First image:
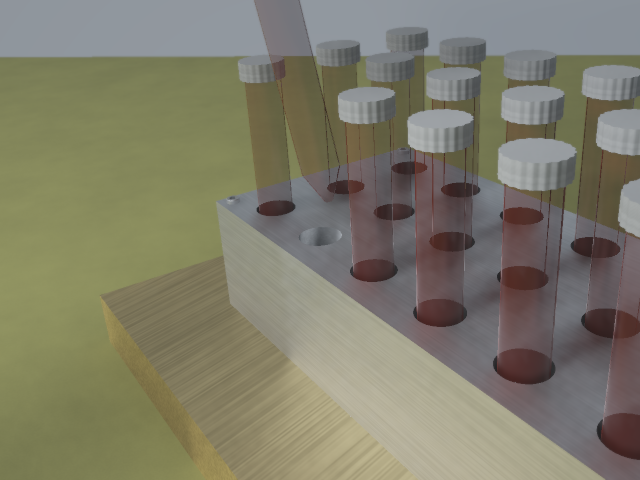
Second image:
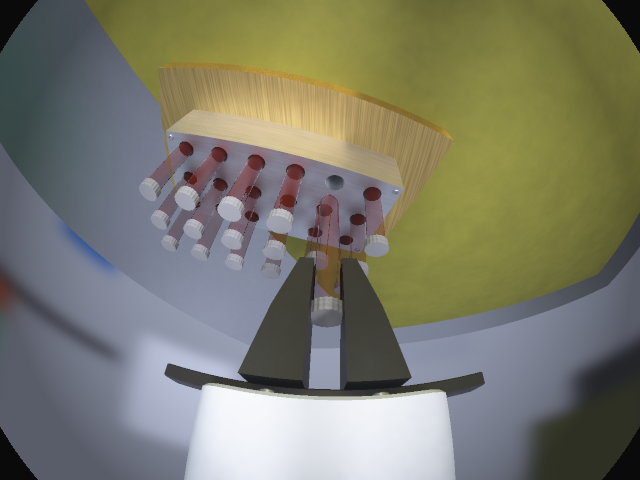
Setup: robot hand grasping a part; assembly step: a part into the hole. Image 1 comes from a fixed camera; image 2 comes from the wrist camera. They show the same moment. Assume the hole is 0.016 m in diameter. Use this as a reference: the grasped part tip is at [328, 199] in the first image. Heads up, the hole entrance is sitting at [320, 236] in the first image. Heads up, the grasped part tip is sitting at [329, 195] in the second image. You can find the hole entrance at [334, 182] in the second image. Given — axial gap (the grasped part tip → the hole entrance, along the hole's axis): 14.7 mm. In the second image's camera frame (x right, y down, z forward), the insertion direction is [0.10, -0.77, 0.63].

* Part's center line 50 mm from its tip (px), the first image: [294, 68]
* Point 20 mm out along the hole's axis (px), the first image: [316, 186]
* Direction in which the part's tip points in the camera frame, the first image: [0.23, 0.83, 0.50]
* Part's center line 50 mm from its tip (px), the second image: [328, 235]
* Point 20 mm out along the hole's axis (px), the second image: [333, 198]
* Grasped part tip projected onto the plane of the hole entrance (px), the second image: [330, 184]
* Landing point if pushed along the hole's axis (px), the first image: [331, 236]

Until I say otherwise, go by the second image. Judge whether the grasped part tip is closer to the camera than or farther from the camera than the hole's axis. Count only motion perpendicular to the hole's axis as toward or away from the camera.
Farther

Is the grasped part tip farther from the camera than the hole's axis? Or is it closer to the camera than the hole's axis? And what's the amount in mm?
Farther, 2.3 mm

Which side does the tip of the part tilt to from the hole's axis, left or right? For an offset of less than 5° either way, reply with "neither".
neither

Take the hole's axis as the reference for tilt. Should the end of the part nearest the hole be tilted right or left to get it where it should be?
right

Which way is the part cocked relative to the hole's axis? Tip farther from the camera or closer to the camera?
Farther
